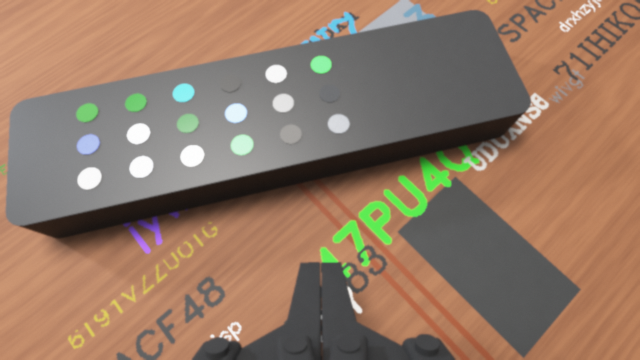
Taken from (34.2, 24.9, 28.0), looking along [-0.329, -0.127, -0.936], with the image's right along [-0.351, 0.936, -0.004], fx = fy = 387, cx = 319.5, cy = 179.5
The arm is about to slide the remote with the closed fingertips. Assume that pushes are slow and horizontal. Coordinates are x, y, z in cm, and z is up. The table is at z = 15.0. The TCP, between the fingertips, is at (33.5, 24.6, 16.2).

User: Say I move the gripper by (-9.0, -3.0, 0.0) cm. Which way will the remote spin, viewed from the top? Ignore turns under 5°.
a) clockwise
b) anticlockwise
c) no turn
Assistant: b
